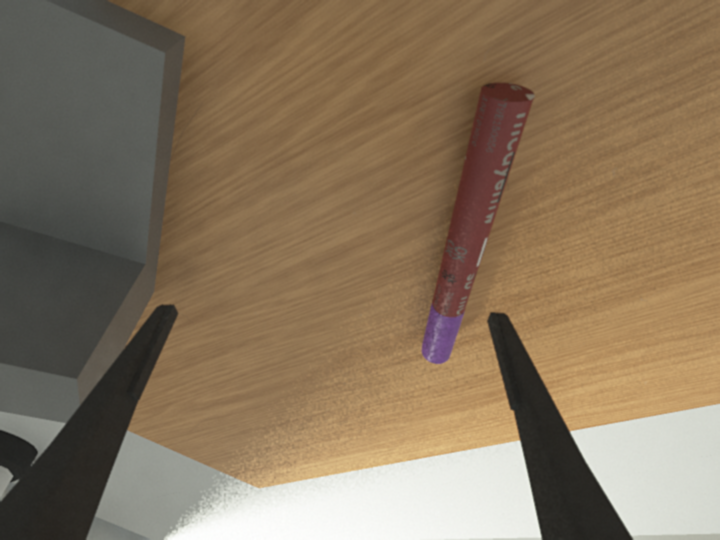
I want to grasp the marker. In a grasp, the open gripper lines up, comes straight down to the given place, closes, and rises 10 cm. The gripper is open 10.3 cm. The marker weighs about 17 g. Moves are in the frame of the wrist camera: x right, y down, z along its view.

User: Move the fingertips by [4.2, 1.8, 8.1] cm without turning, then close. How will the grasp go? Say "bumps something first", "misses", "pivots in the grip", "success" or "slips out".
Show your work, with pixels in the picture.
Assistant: Open fingertips: [325, 327] and [517, 332]
Their height above the table: 0.5 cm
Way in: clear.
The fingers overlap it by 1.2 cm from their tips.
Width at the pads: 1.5 cm
Once gripped, the pads press on it about 5° from head-on.
Weight: about 17 g
Center of mass: [461, 259], 5.5 cm horizontally from the middle of where it's gripped
The pads can hold that.
Answer: success

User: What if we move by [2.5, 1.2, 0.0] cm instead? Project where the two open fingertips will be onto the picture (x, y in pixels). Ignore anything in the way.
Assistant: [252, 345] and [563, 352]

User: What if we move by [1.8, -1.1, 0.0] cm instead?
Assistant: [230, 275] and [542, 282]

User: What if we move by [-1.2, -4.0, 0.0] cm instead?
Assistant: [142, 186] and [453, 193]

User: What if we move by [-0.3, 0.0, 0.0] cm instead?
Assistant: [167, 308] and [478, 315]

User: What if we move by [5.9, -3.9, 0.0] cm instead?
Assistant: [354, 191] and [666, 197]

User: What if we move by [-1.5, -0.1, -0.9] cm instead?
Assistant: [114, 307] and [449, 315]

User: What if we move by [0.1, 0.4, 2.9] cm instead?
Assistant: [213, 311] and [468, 318]

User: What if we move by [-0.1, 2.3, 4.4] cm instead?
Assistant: [220, 351] and [453, 357]
